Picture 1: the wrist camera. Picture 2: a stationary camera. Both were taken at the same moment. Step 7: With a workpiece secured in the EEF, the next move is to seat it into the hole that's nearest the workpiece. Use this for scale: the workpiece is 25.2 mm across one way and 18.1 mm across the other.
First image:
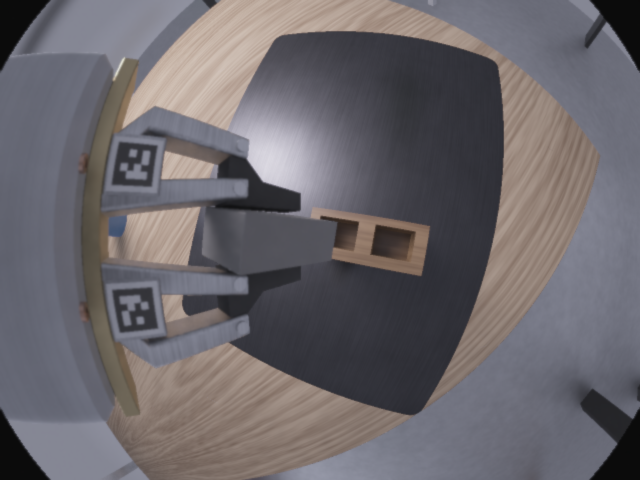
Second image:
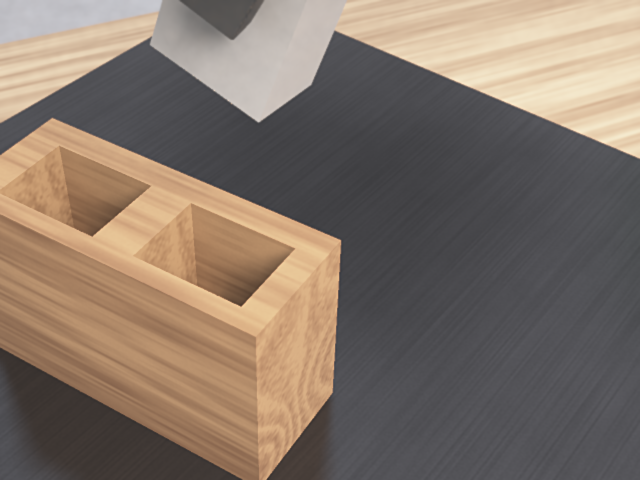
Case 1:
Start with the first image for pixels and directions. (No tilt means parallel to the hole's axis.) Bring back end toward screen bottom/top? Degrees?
Toward screen top, 3°
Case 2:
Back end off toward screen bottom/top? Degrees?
Toward screen bottom, 3°
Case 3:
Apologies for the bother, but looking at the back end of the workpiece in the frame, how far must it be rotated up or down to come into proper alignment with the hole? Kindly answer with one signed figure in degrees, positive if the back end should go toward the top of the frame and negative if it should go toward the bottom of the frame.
+3°
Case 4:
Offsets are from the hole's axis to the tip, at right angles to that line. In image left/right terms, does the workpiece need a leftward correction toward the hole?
No
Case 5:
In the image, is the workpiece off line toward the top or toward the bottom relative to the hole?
Toward the bottom
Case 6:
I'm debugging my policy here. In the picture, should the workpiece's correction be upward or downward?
Upward
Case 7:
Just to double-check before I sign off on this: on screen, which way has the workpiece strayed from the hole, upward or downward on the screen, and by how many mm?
Downward, 5 mm
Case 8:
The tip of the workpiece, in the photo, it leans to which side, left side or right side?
right
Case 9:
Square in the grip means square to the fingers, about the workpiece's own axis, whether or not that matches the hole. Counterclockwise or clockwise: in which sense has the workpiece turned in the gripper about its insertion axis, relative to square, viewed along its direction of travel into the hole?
Clockwise
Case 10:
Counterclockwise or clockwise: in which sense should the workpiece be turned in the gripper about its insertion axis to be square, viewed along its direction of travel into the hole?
Counterclockwise
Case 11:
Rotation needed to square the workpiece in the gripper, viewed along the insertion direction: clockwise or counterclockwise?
Counterclockwise
